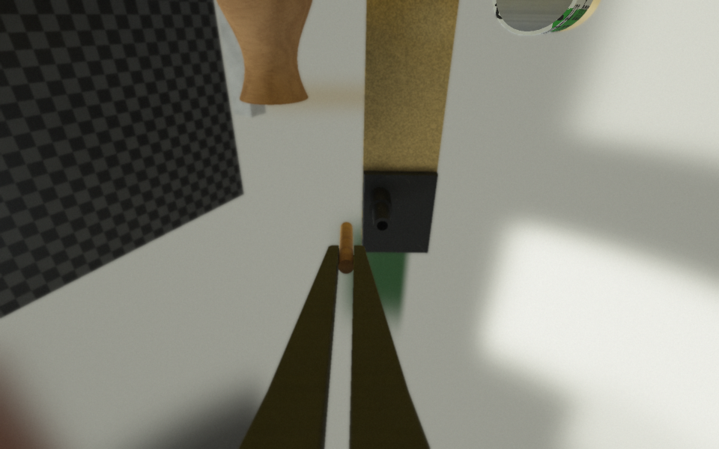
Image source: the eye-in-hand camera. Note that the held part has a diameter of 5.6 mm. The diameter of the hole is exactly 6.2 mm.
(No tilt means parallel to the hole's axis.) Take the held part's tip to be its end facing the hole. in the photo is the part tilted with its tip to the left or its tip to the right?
left

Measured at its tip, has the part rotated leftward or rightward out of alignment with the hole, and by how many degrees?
Leftward, 2°

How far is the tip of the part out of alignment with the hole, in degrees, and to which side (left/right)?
2 degrees, left

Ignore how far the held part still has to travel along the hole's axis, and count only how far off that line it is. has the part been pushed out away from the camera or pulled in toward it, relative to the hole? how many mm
pulled in toward the camera, 18.3 mm

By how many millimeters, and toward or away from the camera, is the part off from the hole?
18.3 mm toward the camera.

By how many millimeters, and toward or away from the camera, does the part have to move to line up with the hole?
18.3 mm away from the camera.

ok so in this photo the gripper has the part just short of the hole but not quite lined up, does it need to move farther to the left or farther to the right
farther to the right

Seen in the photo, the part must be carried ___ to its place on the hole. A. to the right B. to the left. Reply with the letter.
A

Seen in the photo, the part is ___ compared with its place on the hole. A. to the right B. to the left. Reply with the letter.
B

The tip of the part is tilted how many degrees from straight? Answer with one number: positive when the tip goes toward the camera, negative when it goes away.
-11°

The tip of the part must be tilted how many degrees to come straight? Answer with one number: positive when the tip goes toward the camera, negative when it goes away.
+11°

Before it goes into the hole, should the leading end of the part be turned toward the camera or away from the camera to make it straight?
toward
